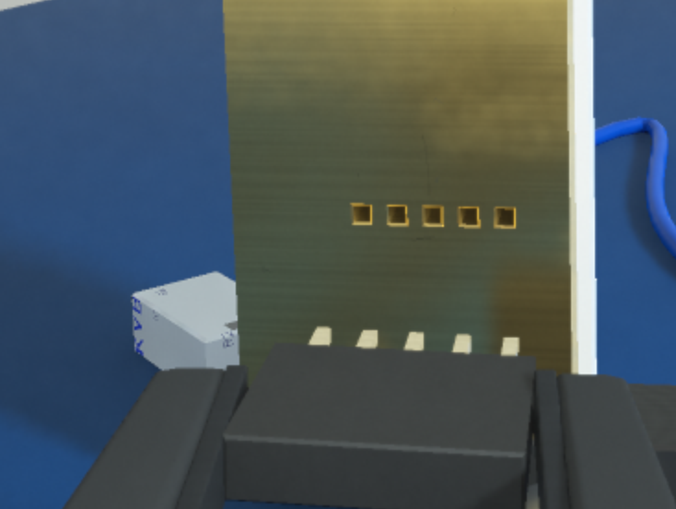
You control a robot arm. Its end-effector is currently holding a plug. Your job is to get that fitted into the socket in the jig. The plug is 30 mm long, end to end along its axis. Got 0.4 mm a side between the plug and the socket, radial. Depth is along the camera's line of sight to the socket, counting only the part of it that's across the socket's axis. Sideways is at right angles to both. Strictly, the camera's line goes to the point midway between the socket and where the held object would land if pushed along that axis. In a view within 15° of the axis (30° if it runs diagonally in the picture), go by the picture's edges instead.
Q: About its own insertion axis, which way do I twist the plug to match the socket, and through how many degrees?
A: Counterclockwise, through 2 degrees.
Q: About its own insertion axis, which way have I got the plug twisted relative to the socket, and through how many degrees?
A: Clockwise, through 2 degrees.
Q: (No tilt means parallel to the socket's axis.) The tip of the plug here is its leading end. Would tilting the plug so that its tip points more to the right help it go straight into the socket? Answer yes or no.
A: yes
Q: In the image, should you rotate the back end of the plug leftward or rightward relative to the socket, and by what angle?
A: Leftward, 2°
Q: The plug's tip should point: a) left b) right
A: b
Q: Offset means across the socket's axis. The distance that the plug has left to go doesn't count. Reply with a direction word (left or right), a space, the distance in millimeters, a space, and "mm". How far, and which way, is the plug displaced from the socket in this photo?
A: right 5 mm
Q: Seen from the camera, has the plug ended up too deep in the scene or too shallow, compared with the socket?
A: Too shallow
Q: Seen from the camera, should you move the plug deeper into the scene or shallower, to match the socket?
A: Deeper
